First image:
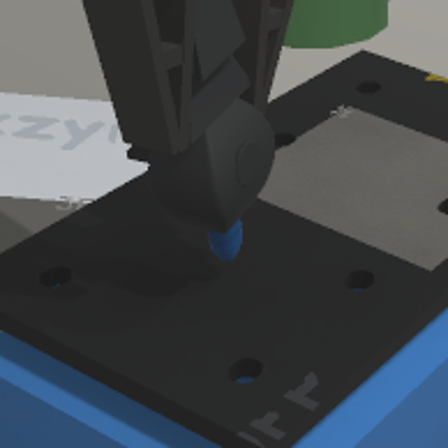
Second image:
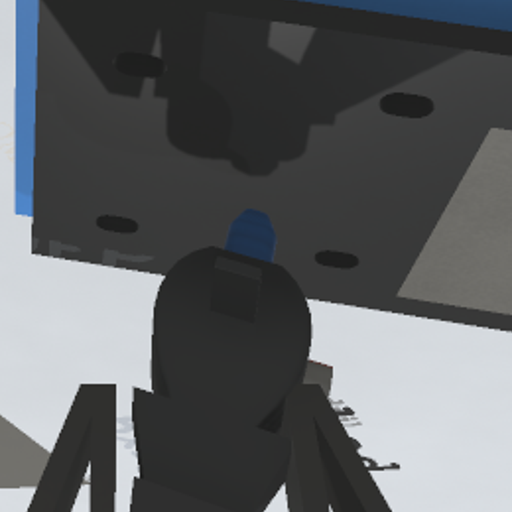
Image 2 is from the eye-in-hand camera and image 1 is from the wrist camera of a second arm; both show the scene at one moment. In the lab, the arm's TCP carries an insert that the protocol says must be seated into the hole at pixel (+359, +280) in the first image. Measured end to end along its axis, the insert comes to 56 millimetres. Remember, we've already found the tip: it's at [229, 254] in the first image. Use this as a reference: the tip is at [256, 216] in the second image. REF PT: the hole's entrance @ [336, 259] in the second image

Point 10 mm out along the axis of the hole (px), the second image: [340, 322]
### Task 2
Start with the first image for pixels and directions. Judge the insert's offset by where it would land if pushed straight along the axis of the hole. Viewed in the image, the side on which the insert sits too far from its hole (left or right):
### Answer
Left
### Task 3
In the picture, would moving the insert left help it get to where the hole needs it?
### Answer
No
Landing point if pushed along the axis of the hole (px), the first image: [227, 279]
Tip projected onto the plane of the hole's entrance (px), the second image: [256, 182]
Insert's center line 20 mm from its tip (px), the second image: [229, 345]
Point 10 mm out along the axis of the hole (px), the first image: [365, 234]
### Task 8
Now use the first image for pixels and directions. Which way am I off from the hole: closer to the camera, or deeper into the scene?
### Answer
Closer to the camera.
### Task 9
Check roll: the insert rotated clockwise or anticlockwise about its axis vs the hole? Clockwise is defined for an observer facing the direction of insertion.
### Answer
Anticlockwise
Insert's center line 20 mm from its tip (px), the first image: [212, 162]
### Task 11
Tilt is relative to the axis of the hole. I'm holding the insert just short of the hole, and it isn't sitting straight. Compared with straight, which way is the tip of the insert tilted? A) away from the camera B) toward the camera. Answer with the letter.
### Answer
A
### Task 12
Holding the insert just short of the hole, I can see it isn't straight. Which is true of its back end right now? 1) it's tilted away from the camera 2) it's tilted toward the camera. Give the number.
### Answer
2
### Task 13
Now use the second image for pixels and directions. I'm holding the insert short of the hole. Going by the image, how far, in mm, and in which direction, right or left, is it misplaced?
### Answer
12.1 mm, left
